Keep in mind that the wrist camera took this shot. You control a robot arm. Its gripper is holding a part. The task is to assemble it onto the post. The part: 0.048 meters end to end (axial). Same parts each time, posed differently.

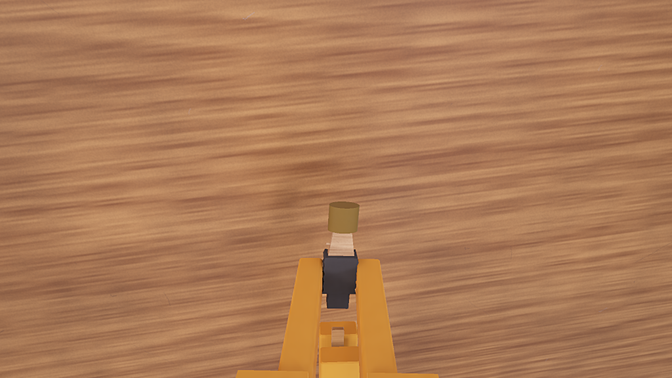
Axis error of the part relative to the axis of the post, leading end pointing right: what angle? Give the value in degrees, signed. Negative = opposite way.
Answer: -3
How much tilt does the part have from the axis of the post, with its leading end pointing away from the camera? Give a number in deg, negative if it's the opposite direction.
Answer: 0
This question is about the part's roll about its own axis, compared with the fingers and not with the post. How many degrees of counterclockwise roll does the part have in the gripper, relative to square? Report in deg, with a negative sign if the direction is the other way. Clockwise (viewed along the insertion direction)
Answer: 5
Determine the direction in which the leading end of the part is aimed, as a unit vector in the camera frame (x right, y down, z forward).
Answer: [-0.06, 0.94, 0.34]
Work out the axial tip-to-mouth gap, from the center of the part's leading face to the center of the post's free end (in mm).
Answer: 7.1

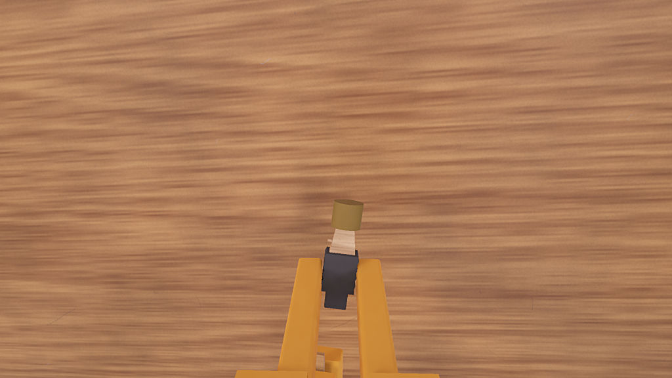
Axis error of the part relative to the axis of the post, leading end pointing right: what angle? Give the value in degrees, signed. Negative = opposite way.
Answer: -6
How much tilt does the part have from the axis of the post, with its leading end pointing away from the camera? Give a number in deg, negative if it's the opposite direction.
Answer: -4
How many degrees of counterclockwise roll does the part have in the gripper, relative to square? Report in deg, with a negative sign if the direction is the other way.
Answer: 0
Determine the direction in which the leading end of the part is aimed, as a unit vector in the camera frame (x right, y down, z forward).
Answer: [-0.12, 0.96, 0.26]
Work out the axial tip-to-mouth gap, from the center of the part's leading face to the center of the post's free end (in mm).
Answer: 26.6

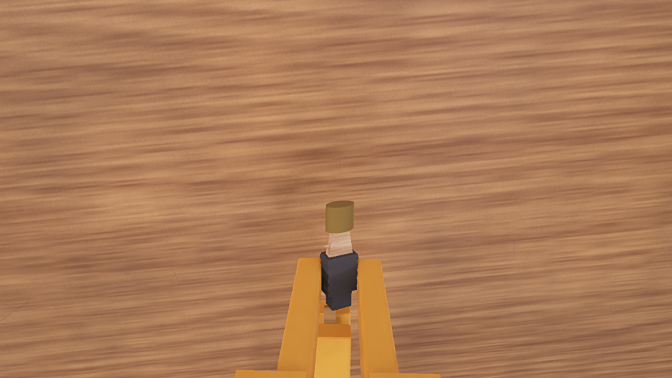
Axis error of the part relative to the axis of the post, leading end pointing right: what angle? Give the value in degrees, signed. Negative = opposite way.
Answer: 0
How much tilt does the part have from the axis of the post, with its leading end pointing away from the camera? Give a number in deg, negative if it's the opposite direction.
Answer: 0
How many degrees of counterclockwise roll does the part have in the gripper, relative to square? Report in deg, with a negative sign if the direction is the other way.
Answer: 27
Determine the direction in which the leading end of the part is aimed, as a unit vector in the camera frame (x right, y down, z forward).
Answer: [-0.01, 0.95, 0.32]
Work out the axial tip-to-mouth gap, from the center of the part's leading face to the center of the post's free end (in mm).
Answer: 2.1

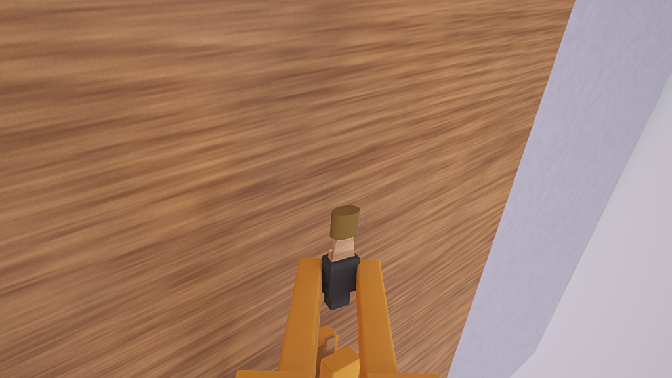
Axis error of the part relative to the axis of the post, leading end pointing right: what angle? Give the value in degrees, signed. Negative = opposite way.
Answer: 1
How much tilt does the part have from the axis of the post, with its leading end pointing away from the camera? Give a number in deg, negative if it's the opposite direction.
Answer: 2
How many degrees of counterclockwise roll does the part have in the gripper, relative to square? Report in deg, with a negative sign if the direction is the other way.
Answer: 30
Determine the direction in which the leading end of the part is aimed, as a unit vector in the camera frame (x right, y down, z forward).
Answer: [-0.08, 0.89, 0.45]
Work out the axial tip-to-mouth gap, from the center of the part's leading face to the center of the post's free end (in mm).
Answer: 22.1

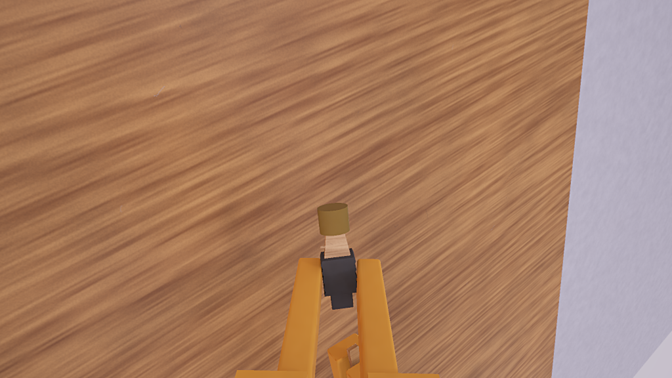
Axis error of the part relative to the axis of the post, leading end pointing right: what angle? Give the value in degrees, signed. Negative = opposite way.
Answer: -5
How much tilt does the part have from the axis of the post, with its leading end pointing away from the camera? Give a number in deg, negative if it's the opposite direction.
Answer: -2
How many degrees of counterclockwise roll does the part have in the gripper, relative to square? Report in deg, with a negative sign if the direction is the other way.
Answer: 6
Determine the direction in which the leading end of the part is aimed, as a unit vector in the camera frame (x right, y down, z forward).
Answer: [0.09, 0.92, 0.38]
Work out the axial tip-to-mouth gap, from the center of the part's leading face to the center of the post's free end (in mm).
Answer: 25.1

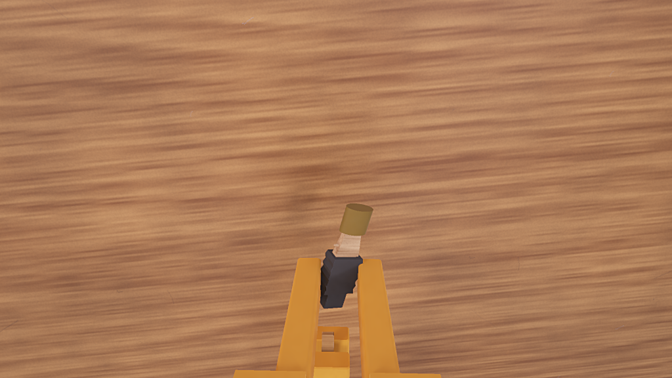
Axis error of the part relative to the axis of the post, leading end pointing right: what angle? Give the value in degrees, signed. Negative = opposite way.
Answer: -14
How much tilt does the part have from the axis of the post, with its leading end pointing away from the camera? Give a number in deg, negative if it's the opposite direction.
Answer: 0
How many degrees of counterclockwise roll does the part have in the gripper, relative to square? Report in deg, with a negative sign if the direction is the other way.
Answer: 26
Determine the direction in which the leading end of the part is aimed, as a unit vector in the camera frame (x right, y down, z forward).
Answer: [-0.26, 0.91, 0.33]
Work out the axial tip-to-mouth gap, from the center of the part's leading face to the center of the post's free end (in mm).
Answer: 8.9
